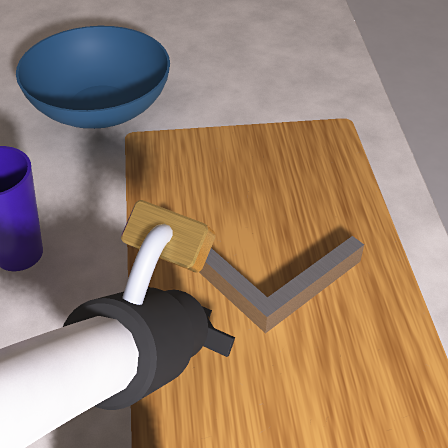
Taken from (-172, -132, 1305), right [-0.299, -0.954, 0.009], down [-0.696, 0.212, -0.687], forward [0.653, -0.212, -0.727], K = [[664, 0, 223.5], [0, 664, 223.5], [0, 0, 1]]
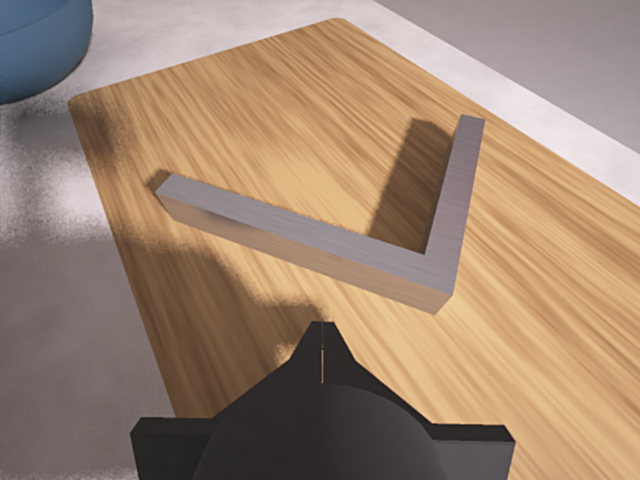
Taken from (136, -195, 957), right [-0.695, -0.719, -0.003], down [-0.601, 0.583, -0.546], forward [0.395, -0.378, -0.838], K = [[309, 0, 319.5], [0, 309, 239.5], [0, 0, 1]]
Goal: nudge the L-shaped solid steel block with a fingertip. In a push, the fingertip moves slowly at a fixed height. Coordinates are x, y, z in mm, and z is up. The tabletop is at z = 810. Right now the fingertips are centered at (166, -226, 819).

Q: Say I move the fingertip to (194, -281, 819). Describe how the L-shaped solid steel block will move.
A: It slides along with almost no turn.

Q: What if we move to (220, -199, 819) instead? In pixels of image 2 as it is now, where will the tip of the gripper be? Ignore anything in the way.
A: (205, 285)
